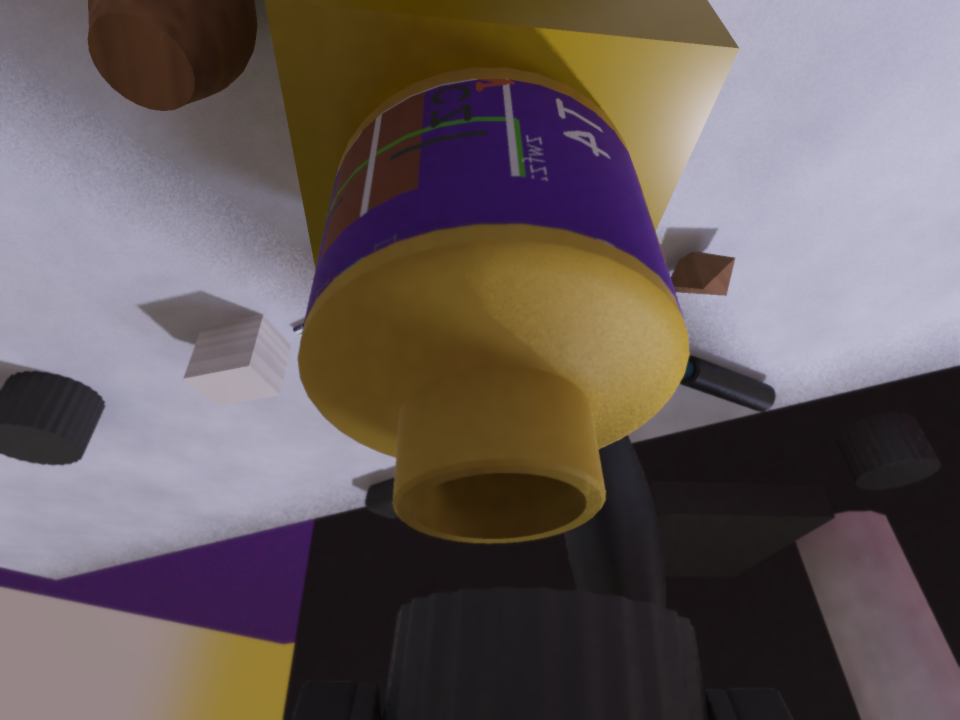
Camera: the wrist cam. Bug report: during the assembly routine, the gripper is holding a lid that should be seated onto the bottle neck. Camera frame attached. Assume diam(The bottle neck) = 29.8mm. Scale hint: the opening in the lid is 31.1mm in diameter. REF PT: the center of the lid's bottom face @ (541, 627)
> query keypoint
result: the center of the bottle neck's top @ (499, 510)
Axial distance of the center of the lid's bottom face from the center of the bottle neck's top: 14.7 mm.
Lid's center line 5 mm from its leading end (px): (541, 671)
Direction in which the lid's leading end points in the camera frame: [0.07, -0.80, 0.60]
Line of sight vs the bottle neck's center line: 69°
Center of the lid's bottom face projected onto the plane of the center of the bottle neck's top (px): (532, 515)
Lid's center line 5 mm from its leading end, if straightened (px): (545, 671)
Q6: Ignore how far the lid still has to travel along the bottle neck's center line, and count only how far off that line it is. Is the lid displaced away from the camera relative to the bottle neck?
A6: Yes
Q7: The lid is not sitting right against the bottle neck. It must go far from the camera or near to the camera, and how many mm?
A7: Near to the camera, by 2.9 mm.
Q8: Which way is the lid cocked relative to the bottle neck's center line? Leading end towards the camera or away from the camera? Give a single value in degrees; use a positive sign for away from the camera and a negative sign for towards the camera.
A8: 1
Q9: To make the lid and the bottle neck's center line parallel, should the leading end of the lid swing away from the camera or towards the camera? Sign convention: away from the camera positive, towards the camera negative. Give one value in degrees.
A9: -1
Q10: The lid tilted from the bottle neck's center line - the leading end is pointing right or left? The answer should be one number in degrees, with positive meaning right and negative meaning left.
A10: 5
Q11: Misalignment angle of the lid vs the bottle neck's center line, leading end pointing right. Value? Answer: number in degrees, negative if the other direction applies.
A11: 5
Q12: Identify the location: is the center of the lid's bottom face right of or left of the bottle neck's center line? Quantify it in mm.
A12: Right, 4.6 mm
